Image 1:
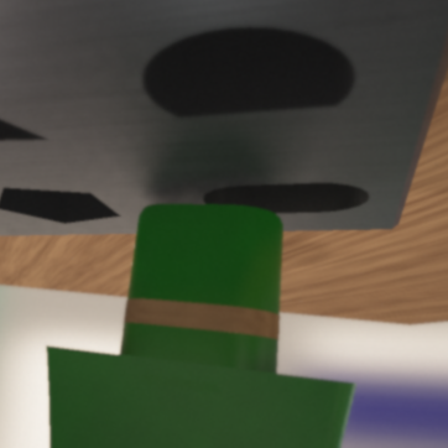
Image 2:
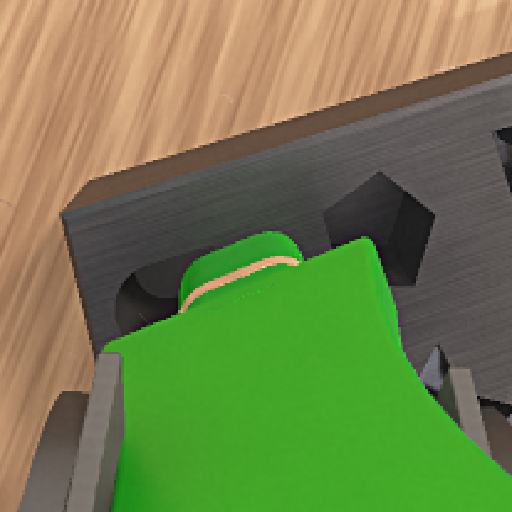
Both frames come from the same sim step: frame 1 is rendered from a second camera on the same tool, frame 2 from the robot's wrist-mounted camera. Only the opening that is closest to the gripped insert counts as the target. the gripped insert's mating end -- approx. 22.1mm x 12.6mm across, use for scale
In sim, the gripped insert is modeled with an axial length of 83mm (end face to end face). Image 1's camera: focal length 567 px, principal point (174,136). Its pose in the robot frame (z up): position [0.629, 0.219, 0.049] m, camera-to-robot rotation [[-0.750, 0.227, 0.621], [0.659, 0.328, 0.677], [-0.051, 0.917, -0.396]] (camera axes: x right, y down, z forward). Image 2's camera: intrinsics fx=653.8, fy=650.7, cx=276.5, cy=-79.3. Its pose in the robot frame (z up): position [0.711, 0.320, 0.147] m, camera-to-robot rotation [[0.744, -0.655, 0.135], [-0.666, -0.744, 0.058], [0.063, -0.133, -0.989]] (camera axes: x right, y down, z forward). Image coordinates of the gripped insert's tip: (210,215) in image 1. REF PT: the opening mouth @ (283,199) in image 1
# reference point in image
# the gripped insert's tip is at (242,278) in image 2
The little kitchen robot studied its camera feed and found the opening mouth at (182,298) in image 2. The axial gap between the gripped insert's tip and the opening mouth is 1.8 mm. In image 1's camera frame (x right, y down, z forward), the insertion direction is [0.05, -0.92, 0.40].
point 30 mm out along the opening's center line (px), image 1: (289,431)
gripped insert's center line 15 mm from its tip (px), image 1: (200,319)
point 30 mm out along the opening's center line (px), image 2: (164,399)
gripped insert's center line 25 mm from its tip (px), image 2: (255,347)
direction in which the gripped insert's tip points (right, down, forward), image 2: [-0.13, 0.16, 0.98]
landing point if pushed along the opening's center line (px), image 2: (242,274)
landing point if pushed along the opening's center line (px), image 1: (210,203)
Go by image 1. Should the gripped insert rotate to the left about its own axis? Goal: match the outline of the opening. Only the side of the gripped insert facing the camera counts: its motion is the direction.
no
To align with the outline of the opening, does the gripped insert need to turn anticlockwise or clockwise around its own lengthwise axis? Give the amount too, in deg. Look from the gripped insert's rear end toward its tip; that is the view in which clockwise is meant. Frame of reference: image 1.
3° clockwise
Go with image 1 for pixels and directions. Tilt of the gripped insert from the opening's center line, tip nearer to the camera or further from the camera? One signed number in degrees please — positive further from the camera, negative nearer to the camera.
-1
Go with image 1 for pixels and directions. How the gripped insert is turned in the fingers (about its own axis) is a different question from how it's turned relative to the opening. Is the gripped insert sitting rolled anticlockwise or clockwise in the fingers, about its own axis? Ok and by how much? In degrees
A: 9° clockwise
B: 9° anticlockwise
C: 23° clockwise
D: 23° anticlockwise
D
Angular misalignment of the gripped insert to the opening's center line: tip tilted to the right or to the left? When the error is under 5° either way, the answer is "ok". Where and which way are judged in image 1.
ok
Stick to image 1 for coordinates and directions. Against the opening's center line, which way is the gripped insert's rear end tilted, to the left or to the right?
left
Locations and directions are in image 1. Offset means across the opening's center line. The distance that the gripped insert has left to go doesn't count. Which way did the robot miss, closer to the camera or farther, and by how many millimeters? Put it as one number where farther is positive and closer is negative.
+2 mm
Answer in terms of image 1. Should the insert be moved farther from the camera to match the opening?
No
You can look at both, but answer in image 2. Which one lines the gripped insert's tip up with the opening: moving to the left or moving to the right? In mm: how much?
10 mm left
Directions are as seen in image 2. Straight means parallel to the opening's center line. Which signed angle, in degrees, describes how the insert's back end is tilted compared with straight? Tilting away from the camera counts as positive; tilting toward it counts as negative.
-2°
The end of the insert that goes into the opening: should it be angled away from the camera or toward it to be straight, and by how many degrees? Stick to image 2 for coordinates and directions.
Toward the camera, 2°
